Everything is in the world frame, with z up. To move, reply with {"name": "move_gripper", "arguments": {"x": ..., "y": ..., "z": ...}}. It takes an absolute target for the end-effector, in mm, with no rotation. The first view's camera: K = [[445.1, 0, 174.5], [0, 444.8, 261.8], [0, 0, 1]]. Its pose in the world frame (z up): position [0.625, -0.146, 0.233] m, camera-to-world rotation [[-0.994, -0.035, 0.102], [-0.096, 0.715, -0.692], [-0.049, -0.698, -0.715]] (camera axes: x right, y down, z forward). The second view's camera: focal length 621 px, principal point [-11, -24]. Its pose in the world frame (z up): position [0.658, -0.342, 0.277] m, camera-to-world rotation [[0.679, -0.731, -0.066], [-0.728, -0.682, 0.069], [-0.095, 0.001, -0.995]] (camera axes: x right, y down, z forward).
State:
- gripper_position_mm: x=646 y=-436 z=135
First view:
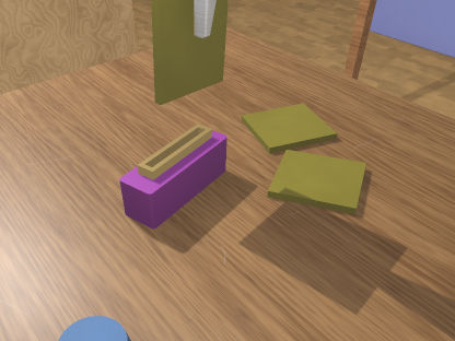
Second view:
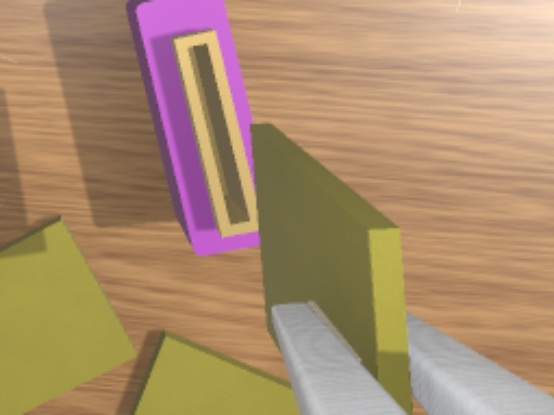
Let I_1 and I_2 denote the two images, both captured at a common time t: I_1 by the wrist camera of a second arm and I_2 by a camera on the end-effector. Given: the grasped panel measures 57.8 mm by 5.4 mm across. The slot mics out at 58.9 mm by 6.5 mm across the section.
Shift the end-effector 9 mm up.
{"name": "move_gripper", "arguments": {"x": 646, "y": -436, "z": 144}}
